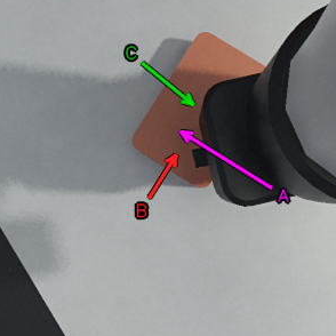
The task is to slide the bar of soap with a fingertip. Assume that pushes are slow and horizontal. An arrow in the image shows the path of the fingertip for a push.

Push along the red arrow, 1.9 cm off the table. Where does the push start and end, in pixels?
From [149, 197] to [175, 155]

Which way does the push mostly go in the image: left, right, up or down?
up

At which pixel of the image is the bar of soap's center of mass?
[202, 111]

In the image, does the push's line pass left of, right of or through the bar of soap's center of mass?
Through it

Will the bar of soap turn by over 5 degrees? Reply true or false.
false
